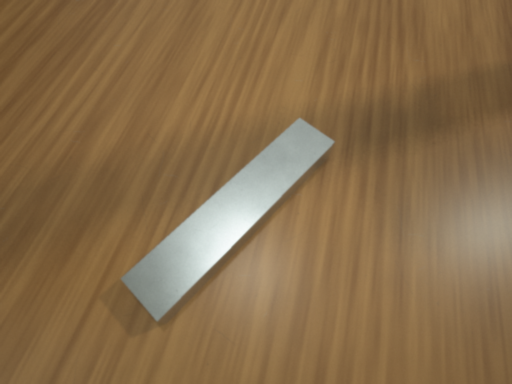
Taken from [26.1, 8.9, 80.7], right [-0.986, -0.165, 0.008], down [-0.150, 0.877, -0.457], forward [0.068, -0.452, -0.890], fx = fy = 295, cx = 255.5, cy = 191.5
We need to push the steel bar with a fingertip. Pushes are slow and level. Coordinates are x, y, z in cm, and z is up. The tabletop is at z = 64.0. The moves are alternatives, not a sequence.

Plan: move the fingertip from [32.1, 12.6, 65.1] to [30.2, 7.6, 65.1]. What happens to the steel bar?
It slides along with almost no turn.

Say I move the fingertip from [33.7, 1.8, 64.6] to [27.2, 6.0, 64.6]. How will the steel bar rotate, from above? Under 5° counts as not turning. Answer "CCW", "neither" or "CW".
CCW

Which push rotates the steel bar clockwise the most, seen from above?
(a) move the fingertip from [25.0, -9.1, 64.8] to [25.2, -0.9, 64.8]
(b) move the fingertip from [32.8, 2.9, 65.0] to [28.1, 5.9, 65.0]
(a)

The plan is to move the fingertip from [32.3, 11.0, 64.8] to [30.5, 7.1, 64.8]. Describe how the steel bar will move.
It slides along with almost no turn.

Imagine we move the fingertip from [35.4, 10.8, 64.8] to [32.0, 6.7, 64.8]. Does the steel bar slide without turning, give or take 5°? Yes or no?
Yes

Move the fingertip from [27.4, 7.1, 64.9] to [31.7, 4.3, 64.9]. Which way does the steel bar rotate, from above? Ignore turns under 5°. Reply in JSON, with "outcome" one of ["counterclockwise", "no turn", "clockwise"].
{"outcome": "clockwise"}

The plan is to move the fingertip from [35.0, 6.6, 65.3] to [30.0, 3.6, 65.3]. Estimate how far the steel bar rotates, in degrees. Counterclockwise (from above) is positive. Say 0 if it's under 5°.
13

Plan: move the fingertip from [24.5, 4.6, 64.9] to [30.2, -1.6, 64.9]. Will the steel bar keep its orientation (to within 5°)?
No.

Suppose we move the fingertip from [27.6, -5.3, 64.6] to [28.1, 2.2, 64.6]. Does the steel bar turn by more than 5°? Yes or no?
Yes

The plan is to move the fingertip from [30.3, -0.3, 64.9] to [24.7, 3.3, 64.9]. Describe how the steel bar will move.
It slides, and turns clockwise by about 40° (seen from above).

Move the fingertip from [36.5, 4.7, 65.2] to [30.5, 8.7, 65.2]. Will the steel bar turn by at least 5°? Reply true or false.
true

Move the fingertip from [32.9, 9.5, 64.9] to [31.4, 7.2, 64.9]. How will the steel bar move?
It slides along with almost no turn.
